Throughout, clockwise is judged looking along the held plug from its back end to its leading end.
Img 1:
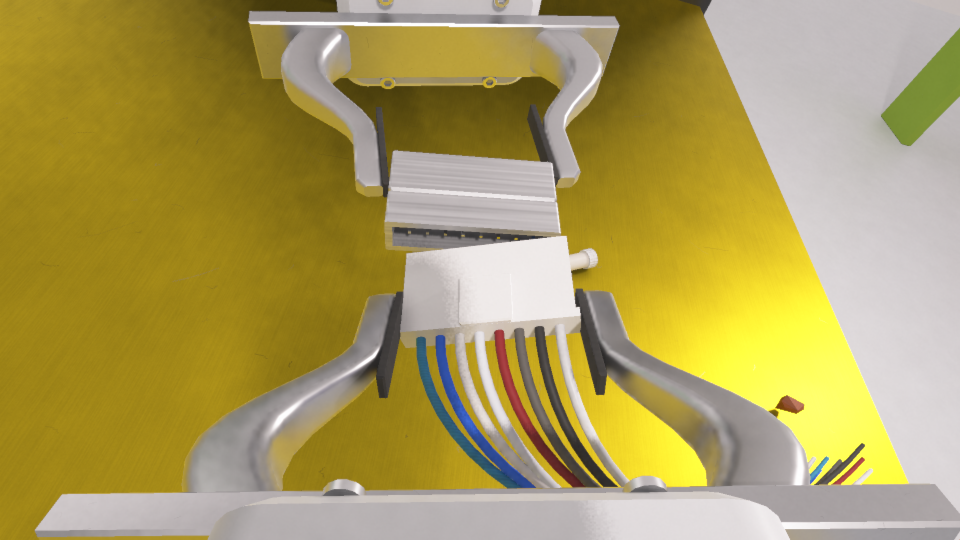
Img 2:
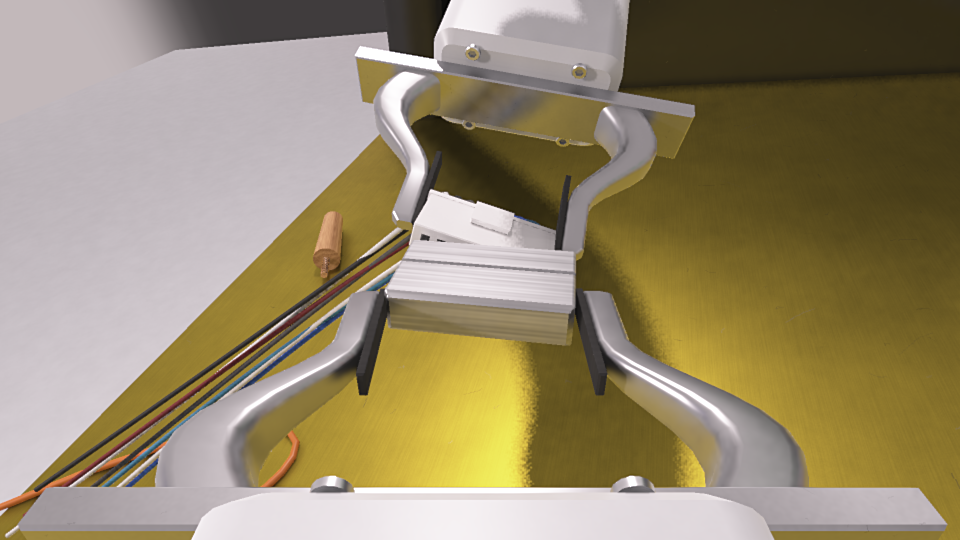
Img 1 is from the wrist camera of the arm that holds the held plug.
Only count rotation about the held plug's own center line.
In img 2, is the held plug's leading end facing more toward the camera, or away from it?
Toward
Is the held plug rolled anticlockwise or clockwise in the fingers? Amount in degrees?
8° anticlockwise
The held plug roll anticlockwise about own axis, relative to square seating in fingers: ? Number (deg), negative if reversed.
8
